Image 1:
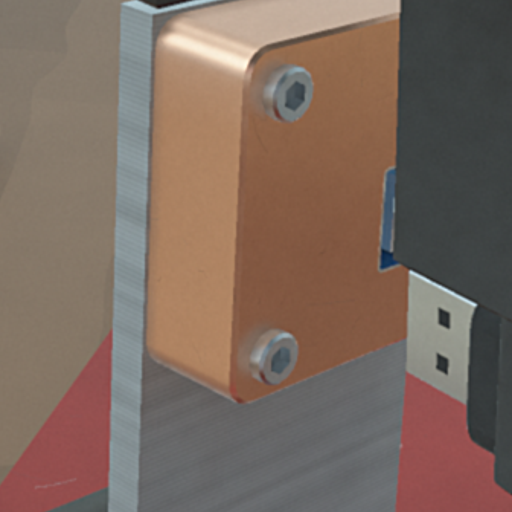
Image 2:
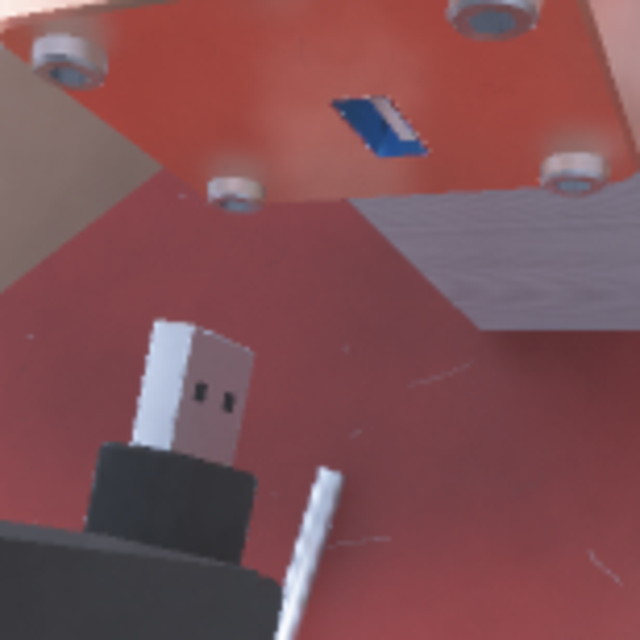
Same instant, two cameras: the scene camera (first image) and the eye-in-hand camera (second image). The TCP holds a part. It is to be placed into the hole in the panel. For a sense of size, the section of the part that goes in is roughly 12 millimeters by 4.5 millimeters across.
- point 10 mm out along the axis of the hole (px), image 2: x=368, y=242
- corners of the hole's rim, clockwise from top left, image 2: x=330, y=101, x=385, y=95, x=429, y=153, x=378, y=157
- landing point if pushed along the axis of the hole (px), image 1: x=299, y=261
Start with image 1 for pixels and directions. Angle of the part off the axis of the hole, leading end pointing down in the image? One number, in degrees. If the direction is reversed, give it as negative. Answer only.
-3
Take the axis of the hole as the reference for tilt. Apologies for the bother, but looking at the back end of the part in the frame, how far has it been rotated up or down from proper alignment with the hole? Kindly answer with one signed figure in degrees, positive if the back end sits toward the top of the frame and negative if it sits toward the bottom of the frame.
-3°
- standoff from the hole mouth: 18.1 mm
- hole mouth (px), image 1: x=396, y=216
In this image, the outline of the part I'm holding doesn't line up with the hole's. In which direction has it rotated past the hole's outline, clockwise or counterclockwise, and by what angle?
Counterclockwise, 4°.
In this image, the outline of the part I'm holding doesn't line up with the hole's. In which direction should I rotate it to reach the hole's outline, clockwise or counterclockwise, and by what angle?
Clockwise, 4°.
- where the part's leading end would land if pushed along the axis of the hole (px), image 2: x=228, y=147
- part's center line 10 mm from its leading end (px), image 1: x=488, y=350
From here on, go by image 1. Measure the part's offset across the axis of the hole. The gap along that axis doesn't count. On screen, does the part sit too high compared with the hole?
No
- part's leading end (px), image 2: x=207, y=336
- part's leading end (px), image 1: x=421, y=314
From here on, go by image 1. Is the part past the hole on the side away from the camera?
No
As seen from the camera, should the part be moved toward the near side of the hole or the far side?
far
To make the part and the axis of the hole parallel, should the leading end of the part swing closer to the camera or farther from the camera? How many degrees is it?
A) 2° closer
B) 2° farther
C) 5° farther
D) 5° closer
D
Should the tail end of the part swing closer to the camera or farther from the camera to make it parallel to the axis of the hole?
farther
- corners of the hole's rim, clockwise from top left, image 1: x=386, y=170, x=414, y=161, x=407, y=260, x=379, y=271
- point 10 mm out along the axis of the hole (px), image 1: x=462, y=242
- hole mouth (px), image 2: x=381, y=128
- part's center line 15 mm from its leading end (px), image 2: x=177, y=488
